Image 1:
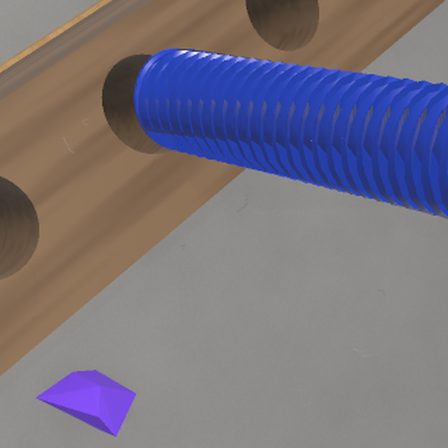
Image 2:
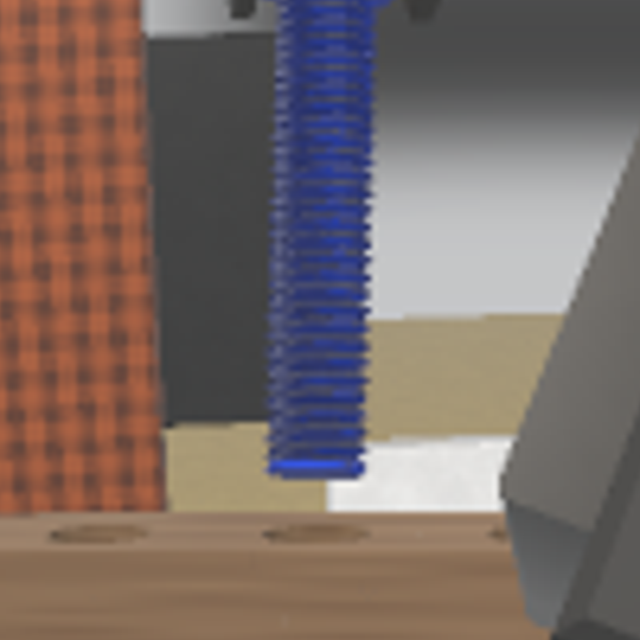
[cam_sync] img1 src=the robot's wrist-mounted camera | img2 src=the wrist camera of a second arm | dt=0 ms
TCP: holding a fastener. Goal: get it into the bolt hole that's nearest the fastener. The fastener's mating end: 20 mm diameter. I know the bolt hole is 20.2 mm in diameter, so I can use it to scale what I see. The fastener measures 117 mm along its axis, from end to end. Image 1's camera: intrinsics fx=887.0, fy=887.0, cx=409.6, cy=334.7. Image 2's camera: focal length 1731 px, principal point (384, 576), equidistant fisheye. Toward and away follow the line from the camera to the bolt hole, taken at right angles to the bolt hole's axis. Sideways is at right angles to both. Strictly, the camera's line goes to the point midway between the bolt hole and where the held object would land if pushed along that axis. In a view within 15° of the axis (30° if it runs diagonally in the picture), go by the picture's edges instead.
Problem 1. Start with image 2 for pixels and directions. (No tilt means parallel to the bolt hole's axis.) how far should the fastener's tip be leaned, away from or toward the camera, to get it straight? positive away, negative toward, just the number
+15°
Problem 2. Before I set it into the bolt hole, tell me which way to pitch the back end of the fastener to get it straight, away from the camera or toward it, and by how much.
Toward the camera by 15°
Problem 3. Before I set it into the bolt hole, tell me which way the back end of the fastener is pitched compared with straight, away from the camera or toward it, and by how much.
Away from the camera by 15°
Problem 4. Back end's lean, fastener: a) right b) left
a
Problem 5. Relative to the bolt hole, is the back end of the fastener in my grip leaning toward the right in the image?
Yes
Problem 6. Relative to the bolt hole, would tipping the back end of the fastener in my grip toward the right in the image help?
No
